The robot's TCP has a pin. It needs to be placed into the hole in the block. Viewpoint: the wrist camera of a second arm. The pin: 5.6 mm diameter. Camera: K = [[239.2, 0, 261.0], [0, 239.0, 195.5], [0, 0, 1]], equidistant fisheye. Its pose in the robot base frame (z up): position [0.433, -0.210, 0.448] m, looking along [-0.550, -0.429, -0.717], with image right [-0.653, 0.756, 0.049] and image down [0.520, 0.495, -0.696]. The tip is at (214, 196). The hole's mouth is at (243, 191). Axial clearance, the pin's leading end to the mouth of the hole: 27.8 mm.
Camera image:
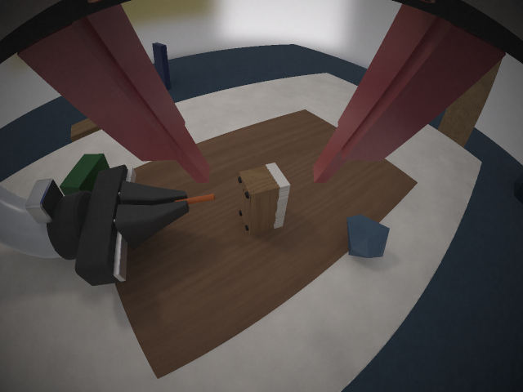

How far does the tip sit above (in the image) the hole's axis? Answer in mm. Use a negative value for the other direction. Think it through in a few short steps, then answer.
Tip at (214, 196), hole at (243, 191)
Gap along the axis ≈ 27.8 mm
Pushed straight in, it lands at (242, 189)
Its miss has a component of 2.2 px toward the top of the picture
Scale that way ≈ 1.05 px/mm
Offset = 2.2 / 1.05 = 2.1 mm
Answer: 2.1

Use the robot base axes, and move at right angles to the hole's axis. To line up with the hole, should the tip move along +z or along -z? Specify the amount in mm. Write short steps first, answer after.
Move toward the bottom of the picture ≈ 2.0 mm, along [0.33, 0.64, -0.69]
Move to the far side ≈ -2.1 mm, along [-0.32, -0.62, -0.72]
z: 2.0 × -0.69 + -2.1 × -0.72 = 0.1 mm
Answer: 0.1 mm +z

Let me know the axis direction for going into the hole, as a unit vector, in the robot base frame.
[-0.89, 0.46, 0.00]

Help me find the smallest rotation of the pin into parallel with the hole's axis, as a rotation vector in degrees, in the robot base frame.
[0, -1, 6]

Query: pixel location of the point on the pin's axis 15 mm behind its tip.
(198, 199)

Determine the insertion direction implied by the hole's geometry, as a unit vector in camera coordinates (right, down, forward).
[0.93, -0.24, 0.29]

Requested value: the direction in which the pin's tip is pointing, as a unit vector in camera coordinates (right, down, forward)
[0.96, -0.17, 0.21]

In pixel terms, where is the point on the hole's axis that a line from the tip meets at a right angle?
(215, 198)
